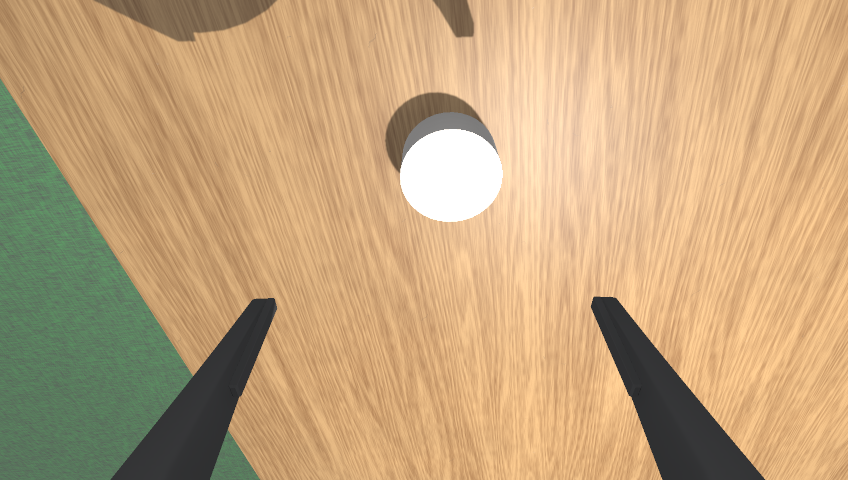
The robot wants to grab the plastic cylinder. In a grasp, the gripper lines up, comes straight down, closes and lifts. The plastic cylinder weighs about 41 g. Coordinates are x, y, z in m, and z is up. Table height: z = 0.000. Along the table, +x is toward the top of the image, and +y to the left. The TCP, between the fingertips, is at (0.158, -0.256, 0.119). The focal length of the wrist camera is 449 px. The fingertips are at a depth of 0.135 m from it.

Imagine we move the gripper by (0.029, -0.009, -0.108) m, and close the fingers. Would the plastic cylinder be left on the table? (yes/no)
yes
